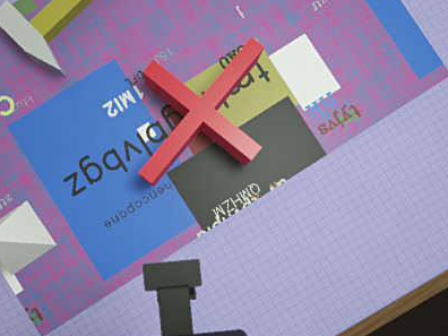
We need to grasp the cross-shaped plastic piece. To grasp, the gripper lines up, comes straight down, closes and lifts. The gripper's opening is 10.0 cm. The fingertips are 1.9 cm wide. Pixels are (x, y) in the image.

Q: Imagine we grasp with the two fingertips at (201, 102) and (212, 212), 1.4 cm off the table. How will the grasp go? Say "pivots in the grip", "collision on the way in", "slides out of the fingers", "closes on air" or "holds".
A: collision on the way in
